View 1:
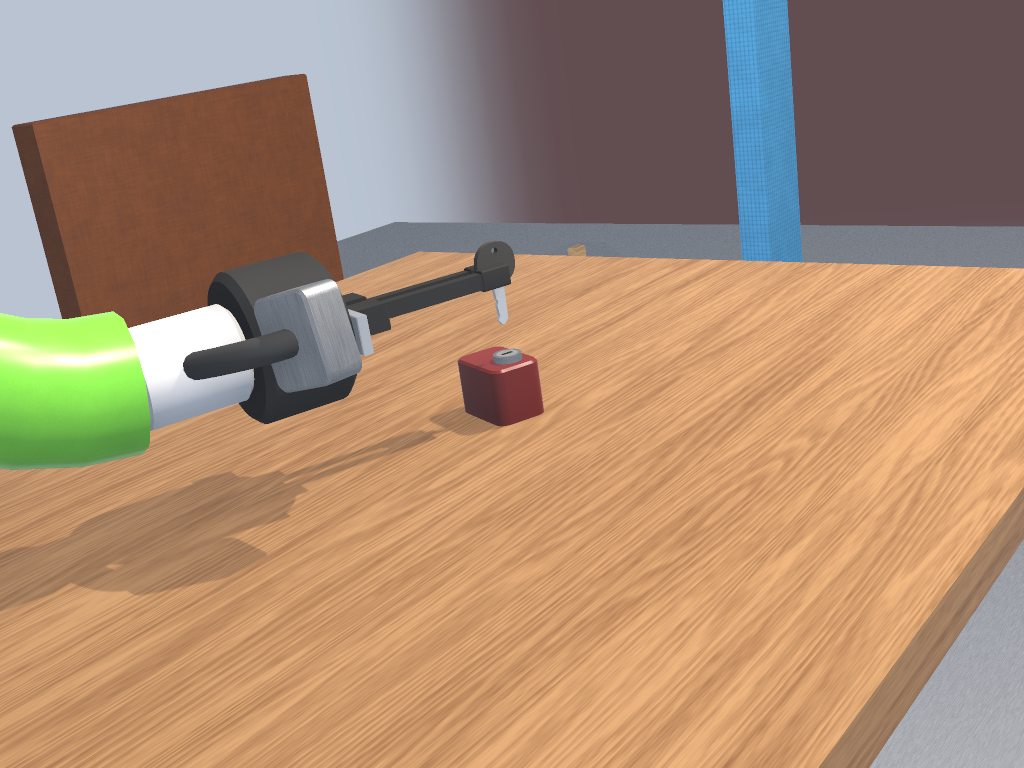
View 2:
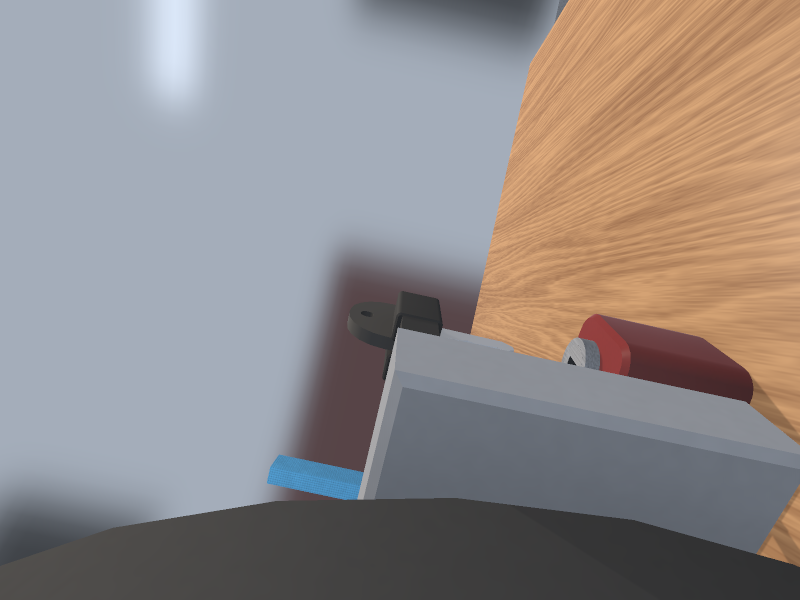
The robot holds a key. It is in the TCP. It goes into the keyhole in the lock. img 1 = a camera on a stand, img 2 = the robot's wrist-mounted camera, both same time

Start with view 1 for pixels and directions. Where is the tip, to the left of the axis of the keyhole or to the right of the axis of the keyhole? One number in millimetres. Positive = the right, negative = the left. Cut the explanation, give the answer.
0
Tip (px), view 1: (502, 323)
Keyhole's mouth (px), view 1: (507, 353)
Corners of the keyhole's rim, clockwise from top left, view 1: (500, 354), (510, 351), (513, 351), (503, 355)
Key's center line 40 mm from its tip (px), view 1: (493, 257)
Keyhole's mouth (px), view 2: (572, 365)
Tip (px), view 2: (512, 352)
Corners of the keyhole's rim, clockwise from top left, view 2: (570, 355), (577, 366), (574, 376), (566, 364)
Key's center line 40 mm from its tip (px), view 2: (379, 322)
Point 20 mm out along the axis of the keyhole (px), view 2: (506, 351)
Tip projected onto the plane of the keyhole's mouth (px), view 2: (571, 365)
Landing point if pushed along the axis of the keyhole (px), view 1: (507, 353)
